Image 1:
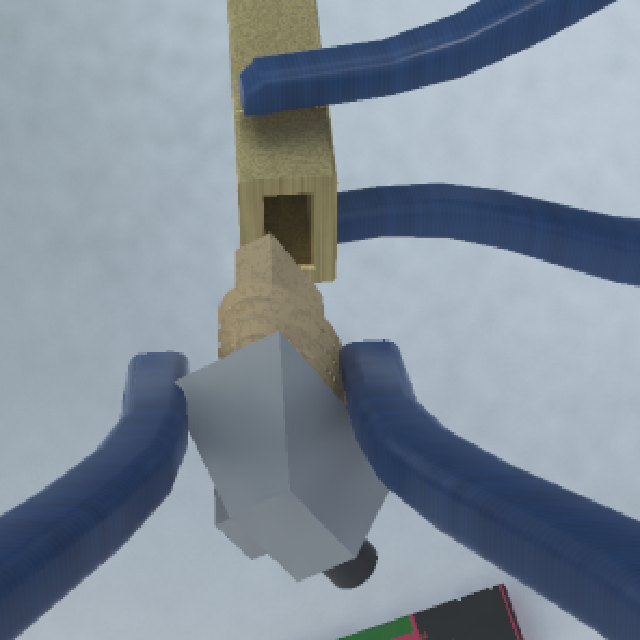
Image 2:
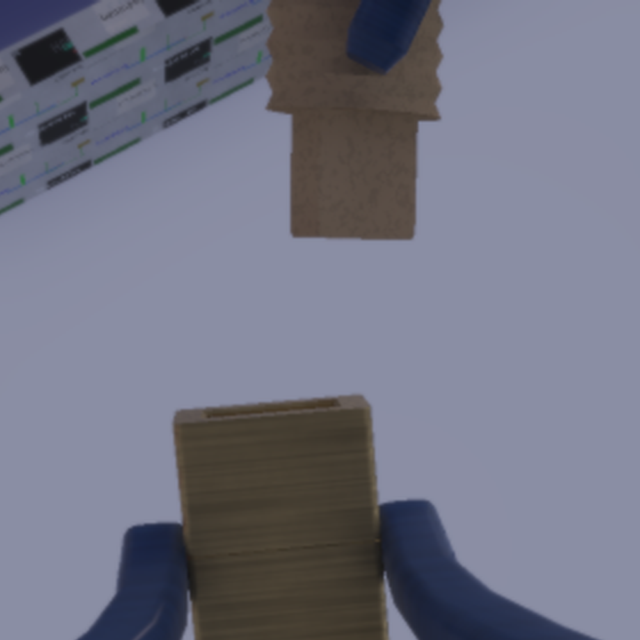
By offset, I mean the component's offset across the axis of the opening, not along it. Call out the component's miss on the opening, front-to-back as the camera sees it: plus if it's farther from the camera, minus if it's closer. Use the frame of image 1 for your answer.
-9 mm
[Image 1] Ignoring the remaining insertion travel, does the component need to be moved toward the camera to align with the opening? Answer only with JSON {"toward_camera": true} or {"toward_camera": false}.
{"toward_camera": false}
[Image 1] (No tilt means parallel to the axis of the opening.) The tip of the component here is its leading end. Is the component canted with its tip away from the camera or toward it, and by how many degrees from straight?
Tip away from the camera, 6°
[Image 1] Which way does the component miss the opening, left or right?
left
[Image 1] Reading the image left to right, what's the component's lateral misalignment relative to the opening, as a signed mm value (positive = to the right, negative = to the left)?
-1 mm
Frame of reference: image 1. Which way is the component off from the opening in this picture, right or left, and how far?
Left, 1 mm
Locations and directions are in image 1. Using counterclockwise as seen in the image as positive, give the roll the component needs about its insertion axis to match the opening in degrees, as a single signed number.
-31
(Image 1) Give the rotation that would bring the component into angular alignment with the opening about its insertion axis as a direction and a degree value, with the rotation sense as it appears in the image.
clockwise 31 deg
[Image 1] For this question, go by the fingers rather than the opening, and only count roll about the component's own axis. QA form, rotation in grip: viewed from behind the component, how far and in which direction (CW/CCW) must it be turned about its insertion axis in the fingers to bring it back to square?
31° CW
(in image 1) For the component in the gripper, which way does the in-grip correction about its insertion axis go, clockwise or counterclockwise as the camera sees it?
clockwise
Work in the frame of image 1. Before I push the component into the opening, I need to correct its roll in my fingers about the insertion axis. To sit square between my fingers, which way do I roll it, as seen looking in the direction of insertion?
Clockwise
